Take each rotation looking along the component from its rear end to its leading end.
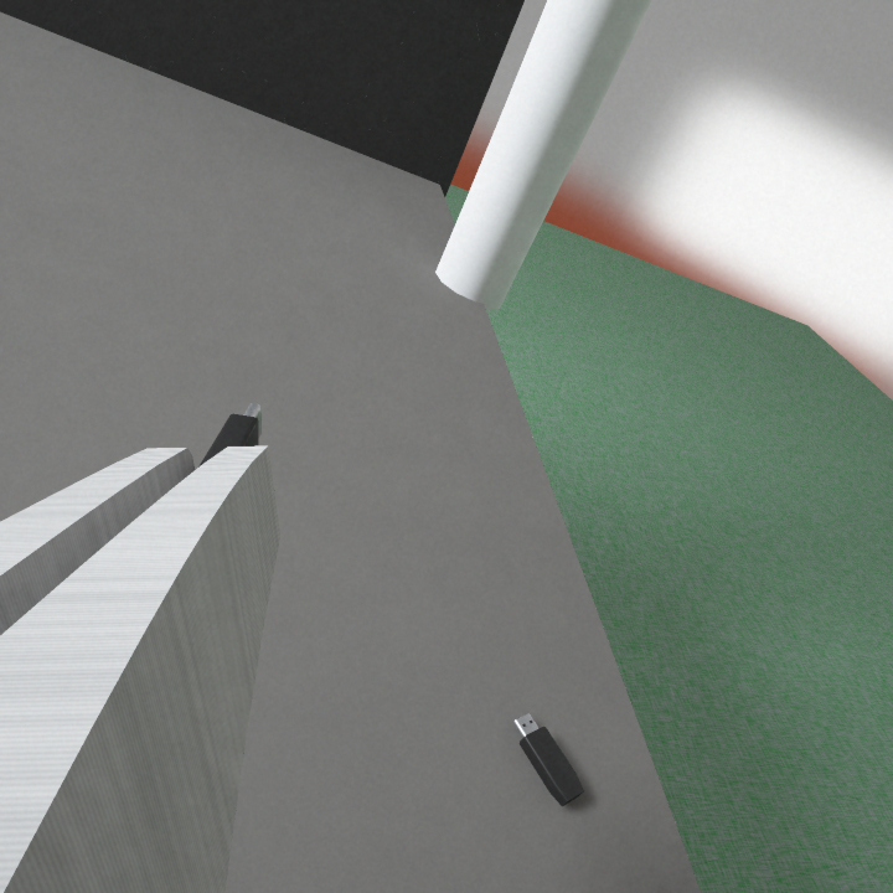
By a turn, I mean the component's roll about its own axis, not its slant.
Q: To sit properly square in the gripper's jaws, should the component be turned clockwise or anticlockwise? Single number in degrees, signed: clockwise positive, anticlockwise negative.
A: -9
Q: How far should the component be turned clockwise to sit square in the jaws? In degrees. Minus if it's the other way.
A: -9
